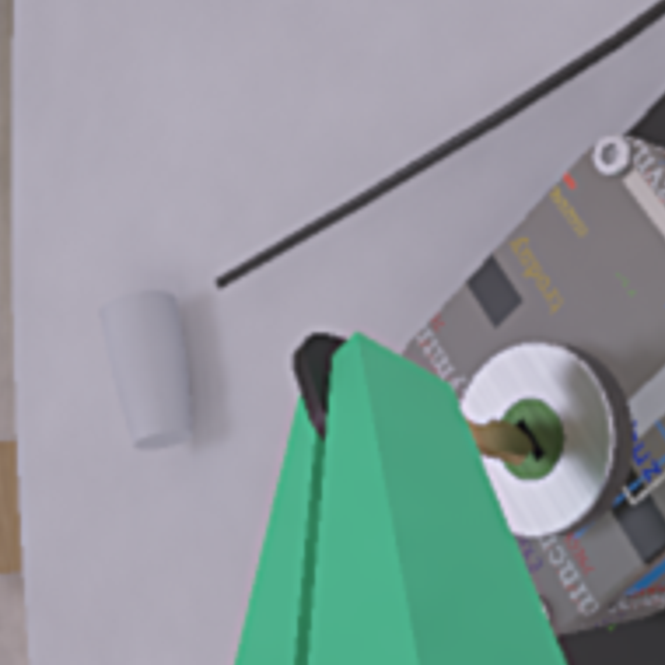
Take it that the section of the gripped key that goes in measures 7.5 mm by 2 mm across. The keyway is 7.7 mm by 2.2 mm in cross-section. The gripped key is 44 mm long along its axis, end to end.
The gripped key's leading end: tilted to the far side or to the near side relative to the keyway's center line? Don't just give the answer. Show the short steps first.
Leading end at (527, 446)
30 mm back along its center line: (383, 407)
If it were straight, that would be at (401, 446)
The difference has a component of 22.3 px to the far side
At about 5.22 px/mm, that's 22.3 / 5.22 = 4.3 mm
Its rear end leans asin(4.3 / 30) = 8° that way, so its leading end points to the near side
=> near side

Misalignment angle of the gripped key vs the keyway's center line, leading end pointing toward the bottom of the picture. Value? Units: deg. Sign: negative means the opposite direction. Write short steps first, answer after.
Leading end at (527, 446)
30 mm back along its center line: (383, 407)
If it were straight, that would be at (401, 446)
The difference has a component of 39.1 px toward the top of the picture
At about 7.03 px/mm, that's 39.1 / 7.03 = 5.6 mm
Its rear end leans asin(5.6 / 30) = 11° that way, so its leading end points toward the bottom of the picture
=> 11

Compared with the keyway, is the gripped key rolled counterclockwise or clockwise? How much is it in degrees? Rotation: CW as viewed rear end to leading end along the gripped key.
0°

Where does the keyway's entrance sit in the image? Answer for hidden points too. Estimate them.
(529, 439)

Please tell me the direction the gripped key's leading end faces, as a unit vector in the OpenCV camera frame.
[0.76, 0.22, 0.61]

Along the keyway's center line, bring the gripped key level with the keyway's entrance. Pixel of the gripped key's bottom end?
(528, 446)
